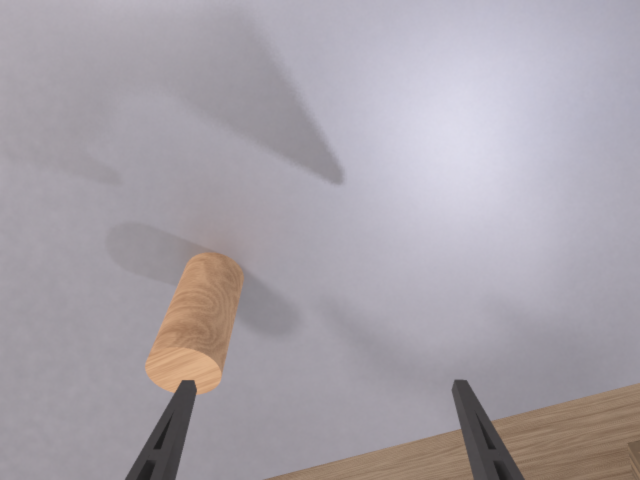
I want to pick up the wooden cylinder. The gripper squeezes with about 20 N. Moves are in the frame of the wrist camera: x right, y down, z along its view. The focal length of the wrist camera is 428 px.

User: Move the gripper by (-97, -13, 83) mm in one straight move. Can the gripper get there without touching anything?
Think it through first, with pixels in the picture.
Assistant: Path of the gripper's tip: (324, 385) to (131, 305)
Height above the table: 85 mm to 11 mm
After 107 mm, a finger hits the wooden cylinder at (222, 366).
Answer: No

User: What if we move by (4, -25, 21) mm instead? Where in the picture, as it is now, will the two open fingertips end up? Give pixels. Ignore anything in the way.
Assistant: (223, 296) and (446, 296)
